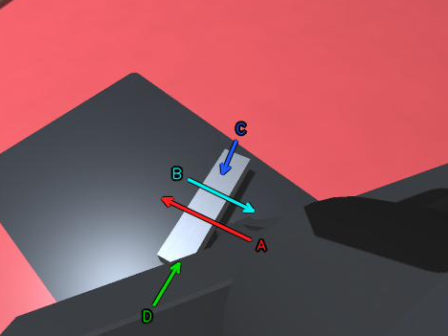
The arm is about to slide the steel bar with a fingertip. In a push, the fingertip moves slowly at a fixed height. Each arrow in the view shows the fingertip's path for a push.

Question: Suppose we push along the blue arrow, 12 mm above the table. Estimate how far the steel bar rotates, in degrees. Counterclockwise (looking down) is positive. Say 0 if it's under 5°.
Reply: 0
